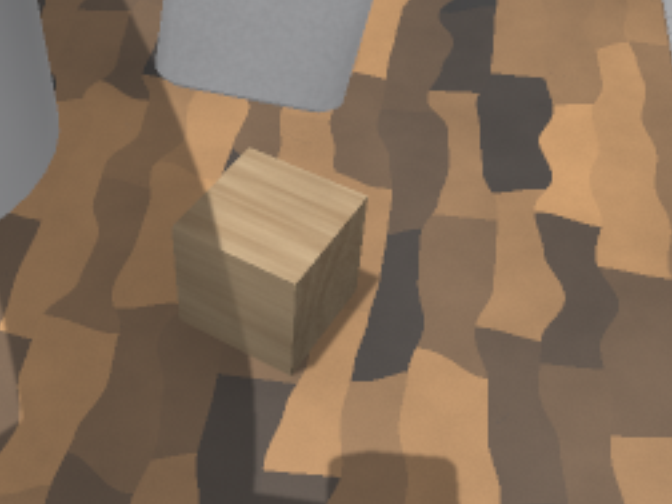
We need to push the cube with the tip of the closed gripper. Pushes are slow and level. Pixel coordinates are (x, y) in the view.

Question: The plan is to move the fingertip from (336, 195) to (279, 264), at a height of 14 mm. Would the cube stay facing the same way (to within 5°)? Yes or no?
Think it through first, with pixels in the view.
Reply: In the view, it goes mostly down.
The center of mass is at (269, 260). Projected to the push's height, it's at (269, 278).
The push's line passes through the center of mass.
Pushing down, through the center of mass, slides it with almost no turn.
Answer: Yes
